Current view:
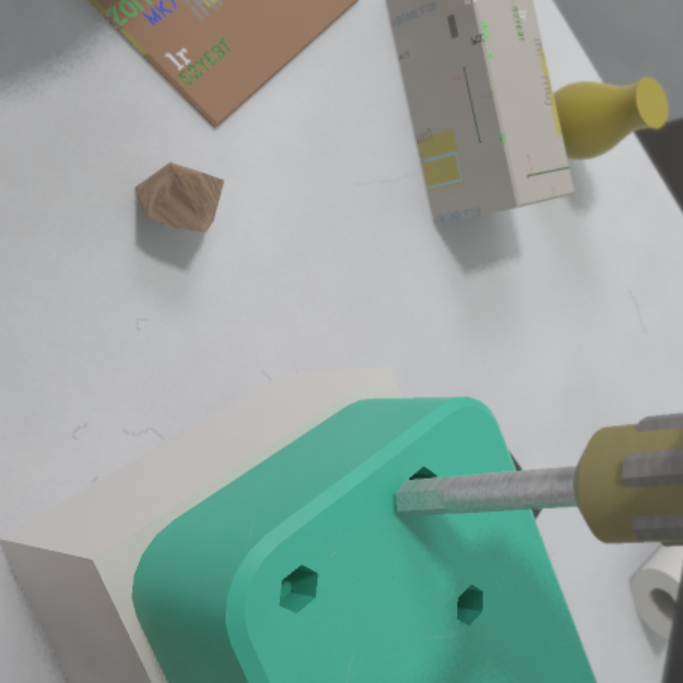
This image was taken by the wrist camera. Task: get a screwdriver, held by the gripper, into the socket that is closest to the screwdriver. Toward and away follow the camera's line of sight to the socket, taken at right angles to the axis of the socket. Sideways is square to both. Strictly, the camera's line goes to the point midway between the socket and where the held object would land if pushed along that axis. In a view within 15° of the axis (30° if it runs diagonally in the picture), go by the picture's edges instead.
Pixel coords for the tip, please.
(406, 498)
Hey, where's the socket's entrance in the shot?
(422, 486)
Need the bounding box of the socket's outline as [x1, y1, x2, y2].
[408, 467, 436, 506]
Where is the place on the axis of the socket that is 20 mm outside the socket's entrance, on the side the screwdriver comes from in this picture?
(511, 493)
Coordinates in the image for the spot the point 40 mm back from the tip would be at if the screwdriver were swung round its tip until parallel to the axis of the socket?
(604, 515)
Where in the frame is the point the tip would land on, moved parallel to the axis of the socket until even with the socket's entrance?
(404, 498)
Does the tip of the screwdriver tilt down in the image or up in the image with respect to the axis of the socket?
down
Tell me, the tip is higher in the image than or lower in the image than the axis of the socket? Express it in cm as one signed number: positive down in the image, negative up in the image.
+0.18
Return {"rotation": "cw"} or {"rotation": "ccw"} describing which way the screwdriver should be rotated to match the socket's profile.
{"rotation": "cw"}
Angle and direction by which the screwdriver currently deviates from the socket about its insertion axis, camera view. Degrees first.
8° counterclockwise
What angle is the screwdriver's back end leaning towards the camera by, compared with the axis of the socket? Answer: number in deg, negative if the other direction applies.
-7
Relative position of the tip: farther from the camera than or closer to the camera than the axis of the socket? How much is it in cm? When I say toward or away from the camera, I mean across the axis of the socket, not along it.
closer, 0.31 cm
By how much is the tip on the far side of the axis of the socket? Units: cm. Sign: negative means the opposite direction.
-0.31
